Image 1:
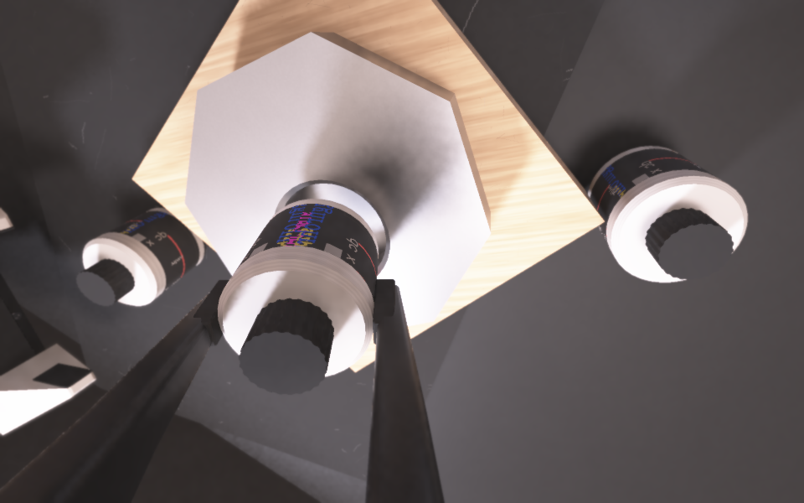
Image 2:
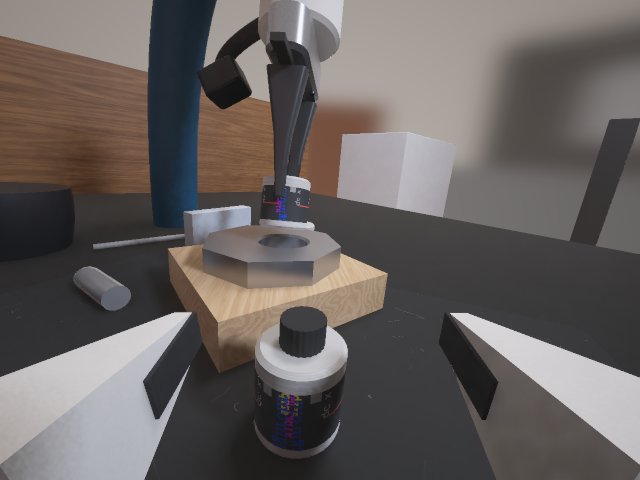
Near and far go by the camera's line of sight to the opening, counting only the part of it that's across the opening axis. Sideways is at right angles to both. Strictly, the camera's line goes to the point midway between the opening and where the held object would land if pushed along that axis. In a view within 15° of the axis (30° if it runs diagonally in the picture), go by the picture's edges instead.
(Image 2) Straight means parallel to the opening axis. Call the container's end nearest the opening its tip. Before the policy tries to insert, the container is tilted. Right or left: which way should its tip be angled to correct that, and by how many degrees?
Right, 3 degrees
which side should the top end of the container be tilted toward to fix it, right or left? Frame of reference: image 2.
left
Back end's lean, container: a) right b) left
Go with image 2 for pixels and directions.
a
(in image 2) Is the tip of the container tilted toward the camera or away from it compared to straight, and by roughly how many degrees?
Toward the camera, 12°
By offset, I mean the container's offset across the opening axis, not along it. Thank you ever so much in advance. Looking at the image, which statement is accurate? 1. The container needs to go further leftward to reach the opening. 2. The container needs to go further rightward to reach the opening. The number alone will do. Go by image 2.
2
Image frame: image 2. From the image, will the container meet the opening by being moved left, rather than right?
No
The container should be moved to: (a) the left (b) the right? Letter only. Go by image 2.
b
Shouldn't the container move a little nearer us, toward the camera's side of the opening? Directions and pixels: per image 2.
Yes
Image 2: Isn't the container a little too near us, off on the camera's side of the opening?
No
